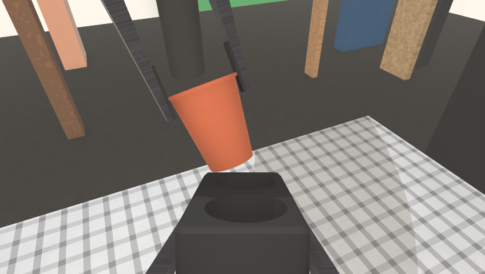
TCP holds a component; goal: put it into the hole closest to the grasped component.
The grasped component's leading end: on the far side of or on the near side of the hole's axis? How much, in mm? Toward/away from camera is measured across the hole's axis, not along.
Hard to tell from this view: somewhere between 1.0 mm to the far side and 12.0 mm to the far side. A closer look or another angle would help.

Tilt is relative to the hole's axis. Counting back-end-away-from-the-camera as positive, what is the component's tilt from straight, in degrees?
-6 degrees

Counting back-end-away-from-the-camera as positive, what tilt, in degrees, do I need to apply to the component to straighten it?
6 degrees

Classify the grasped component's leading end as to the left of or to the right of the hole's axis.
left

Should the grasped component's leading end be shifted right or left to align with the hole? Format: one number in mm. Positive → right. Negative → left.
8.6
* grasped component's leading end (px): x=231, y=161
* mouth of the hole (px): x=245, y=181
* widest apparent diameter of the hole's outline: 62 px
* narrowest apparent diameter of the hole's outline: 16 px
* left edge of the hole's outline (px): x=214, y=181
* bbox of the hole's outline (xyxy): [214, 173, 276, 189]
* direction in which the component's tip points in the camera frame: [0.34, 0.92, 0.20]
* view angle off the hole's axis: 75°
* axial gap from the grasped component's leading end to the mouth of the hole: 12.0 mm
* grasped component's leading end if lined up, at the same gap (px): x=245, y=162
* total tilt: 21°
